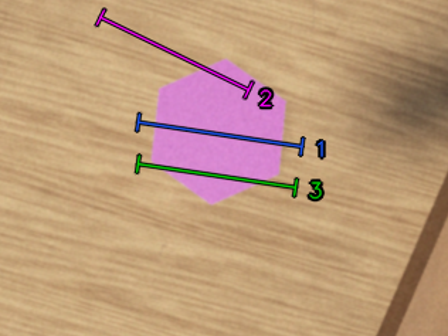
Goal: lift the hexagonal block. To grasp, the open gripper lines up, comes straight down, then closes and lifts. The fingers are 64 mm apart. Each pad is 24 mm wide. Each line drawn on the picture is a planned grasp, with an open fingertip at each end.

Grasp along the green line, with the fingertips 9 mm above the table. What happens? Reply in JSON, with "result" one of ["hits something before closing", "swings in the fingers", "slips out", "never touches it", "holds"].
{"result": "holds"}
